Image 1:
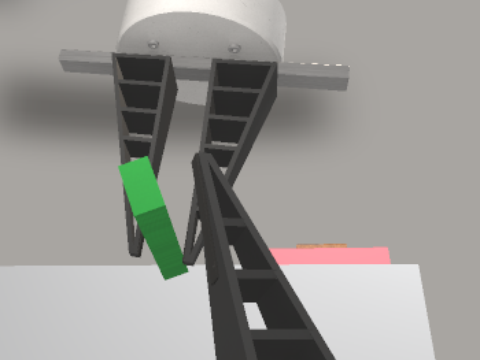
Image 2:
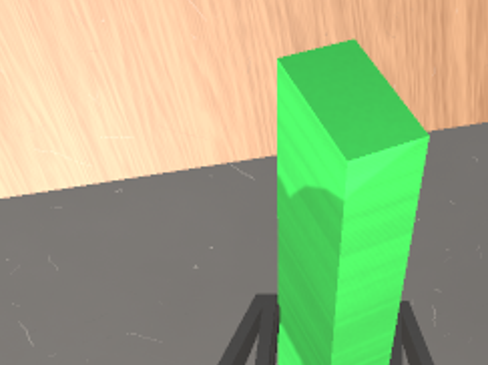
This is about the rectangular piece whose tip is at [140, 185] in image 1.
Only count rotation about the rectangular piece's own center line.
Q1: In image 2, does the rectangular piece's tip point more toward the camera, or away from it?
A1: Toward

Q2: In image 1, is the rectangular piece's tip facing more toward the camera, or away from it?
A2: Toward

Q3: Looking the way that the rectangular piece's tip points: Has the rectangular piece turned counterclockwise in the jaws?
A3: No

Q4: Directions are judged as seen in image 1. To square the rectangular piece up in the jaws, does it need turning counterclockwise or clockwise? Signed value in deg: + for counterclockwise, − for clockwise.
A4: -29

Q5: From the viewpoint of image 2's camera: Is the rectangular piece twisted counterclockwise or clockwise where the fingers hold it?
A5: Counterclockwise

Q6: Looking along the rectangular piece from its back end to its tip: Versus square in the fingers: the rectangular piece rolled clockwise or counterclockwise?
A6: Clockwise
